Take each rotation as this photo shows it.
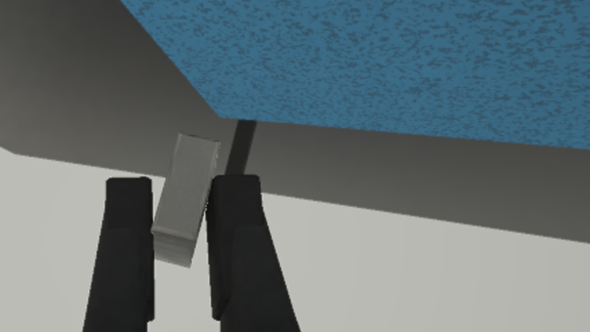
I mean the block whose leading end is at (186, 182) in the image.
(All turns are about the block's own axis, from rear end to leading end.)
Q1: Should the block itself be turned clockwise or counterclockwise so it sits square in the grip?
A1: Counterclockwise
